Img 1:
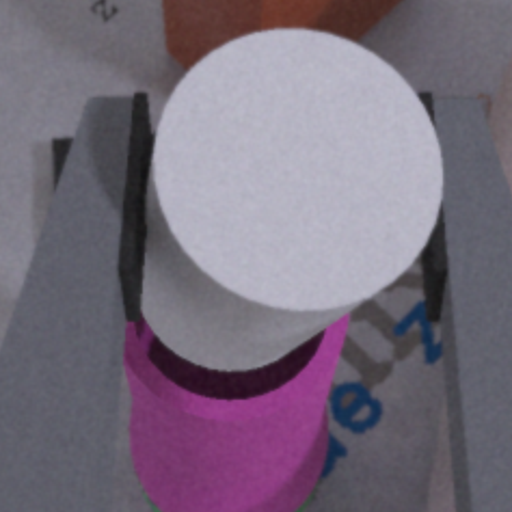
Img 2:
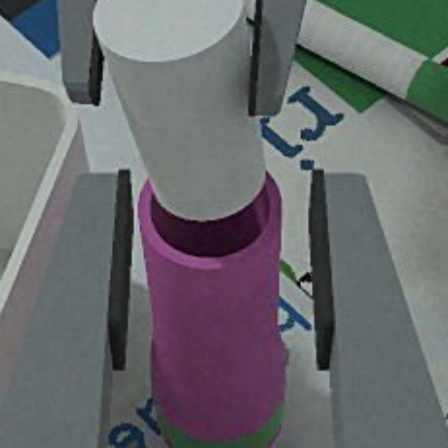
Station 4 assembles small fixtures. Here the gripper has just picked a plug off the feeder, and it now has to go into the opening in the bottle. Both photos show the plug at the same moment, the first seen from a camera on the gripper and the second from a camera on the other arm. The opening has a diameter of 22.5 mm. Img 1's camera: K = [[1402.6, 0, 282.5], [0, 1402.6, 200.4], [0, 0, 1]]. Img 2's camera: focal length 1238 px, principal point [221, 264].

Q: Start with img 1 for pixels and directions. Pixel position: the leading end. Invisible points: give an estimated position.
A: [230, 275]
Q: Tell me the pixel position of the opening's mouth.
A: [230, 303]
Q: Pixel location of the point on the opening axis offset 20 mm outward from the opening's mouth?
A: [231, 244]
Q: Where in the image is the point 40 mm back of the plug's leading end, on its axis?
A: [300, 166]
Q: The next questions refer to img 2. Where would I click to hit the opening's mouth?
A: [209, 206]
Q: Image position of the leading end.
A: [208, 175]
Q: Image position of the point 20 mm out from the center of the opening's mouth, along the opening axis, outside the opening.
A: [206, 143]
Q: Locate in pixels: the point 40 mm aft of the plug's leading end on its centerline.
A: [168, 8]
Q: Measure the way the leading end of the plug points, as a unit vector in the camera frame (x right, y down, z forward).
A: [0.15, 0.59, 0.80]
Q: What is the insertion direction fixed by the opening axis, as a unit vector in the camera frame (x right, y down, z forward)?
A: [0.02, 0.51, 0.86]
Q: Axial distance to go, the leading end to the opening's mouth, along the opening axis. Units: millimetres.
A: 10 mm
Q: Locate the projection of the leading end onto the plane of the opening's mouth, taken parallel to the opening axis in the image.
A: [210, 206]
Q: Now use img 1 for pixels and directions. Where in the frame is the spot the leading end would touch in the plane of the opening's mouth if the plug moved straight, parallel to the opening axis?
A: [230, 303]
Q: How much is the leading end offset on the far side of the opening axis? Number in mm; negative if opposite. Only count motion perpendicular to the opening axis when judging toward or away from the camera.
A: 0
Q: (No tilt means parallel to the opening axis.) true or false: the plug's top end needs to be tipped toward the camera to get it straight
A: false
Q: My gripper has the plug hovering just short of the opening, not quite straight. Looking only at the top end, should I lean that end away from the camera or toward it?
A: Away from the camera.
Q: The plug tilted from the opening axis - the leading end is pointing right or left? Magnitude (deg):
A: left, 8°
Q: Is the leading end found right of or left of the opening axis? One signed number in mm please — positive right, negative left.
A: 0
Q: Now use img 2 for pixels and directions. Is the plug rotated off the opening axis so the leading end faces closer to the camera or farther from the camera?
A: closer
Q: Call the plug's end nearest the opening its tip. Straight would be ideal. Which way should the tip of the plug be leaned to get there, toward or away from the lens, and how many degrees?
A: Away from the lens, 6°
